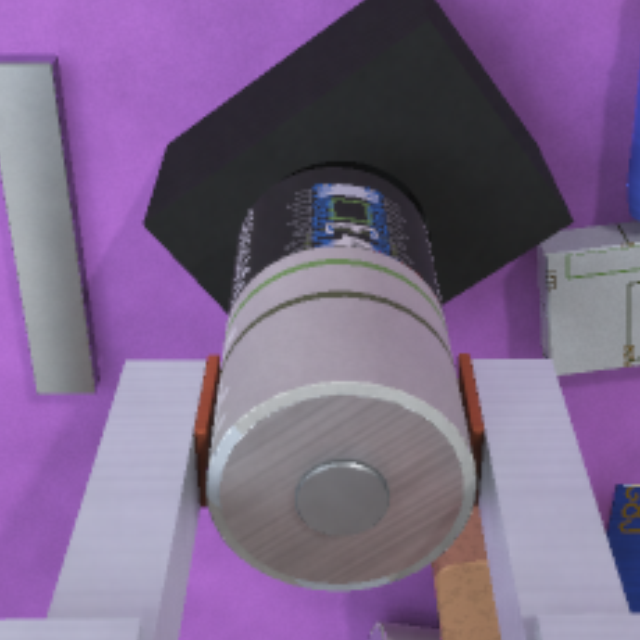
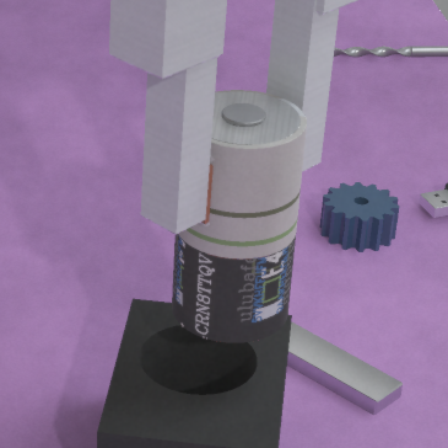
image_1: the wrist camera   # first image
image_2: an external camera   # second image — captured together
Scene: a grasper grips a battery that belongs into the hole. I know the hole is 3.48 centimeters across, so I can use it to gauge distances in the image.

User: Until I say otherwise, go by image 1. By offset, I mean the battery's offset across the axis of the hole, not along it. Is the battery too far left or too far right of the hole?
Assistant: left

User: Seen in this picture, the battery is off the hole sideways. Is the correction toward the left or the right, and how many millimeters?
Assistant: Toward the right, 1.3 mm

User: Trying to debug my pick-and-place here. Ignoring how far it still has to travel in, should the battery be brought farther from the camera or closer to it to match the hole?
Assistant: Farther

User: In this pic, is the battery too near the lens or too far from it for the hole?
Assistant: Too near

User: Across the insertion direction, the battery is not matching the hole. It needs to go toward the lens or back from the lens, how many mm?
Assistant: Back from the lens, 9.4 mm.
